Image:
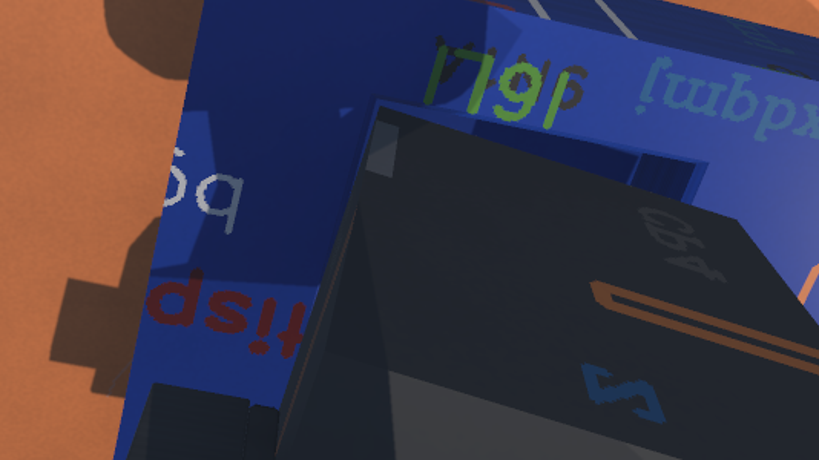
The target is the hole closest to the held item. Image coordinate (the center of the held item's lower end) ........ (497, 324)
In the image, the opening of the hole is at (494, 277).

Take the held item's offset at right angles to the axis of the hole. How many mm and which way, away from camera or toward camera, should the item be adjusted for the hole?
3.6 mm away from the camera.
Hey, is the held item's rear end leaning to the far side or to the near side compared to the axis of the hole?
Near side
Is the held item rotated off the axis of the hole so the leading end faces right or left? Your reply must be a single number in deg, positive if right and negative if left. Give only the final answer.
5
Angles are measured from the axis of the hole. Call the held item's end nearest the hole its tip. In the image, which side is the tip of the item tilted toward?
Right
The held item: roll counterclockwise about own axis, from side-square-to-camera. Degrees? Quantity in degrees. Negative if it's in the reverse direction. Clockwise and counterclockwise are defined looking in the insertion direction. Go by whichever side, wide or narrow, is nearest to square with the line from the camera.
-25
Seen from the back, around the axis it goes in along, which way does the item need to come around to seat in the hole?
Counterclockwise
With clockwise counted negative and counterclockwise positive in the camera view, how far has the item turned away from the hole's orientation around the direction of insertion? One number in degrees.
-3°
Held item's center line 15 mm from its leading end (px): (507, 406)
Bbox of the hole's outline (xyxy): [298, 102, 699, 423]
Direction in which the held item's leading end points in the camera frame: [0.02, -0.23, 0.97]
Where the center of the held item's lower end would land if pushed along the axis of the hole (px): (478, 258)
